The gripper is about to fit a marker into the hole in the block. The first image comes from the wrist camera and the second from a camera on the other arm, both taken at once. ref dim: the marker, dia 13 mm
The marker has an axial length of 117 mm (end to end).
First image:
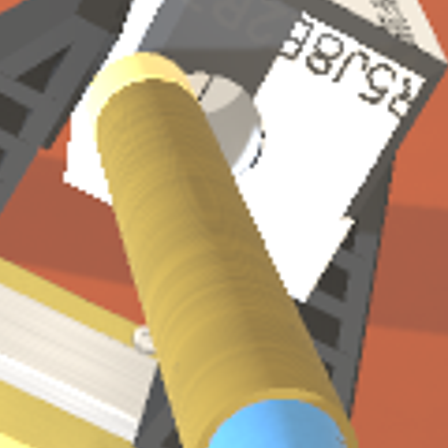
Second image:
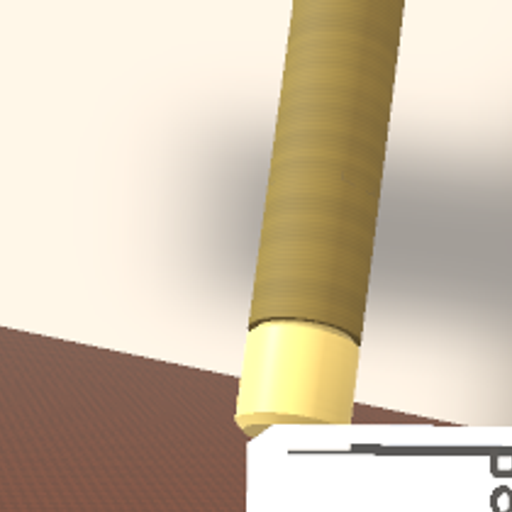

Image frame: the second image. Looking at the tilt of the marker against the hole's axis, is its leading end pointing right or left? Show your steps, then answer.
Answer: Leading end at (291, 436)
30 mm back along its center line: (324, 183)
If it were straight, that would be at (296, 176)
The difference has a component of 27.9 px right
At about 8.71 px/mm, that's 27.9 / 8.71 = 3.2 mm
Its rear end leans asin(3.2 / 30) = 6° that way, so its leading end points left
Answer: Left

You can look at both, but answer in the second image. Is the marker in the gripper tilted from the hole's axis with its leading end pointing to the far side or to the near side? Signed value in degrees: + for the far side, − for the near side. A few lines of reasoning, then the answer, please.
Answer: Leading end at (291, 436)
30 mm back along its center line: (324, 183)
If it were straight, that would be at (296, 176)
The difference has a component of 4.9 px to the far side
At about 3.26 px/mm, that's 4.9 / 3.26 = 1.5 mm
Its rear end leans asin(1.5 / 30) = 3° that way, so its leading end points to the near side
Answer: -3

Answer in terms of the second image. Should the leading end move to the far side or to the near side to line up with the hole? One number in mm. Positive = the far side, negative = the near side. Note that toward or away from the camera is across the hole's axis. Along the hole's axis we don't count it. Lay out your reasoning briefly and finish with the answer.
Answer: The second image: leading end at (291, 436), hole at (365, 443)
The first image: leading end at (139, 103), hole at (199, 136)
Let g be the gap along the axis, d the offset away from the second image's camera, and s the offset to the right in the second image
s ≈ -8.3 mm
In the second image it looks 0.7 mm out along the axis: 0.99 g - 0.17 d = 0.7
In the first image it looks -4.3 mm out along the axis: 0.31 g - 0.84 d + 0.45 s = -4.3
Solving: g = 0.9 mm, d = 1.0 mm
Answer: -1.0

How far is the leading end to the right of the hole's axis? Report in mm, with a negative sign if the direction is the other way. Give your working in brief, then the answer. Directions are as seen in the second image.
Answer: Leading end at (291, 436), hole at (365, 443)
Gap along the axis ≈ 0.8 mm
Pushed straight in, it lands at (291, 443)
Its miss has a component of 74.2 px left
Scale that way ≈ 8.89 px/mm
Offset = 74.2 / 8.89 = 8.3 mm
Answer: -8.3
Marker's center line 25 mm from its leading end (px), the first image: (165, 171)
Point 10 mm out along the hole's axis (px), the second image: (366, 355)
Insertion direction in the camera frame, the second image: [-0.02, 1.00, -0.06]
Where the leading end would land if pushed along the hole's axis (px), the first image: (139, 101)
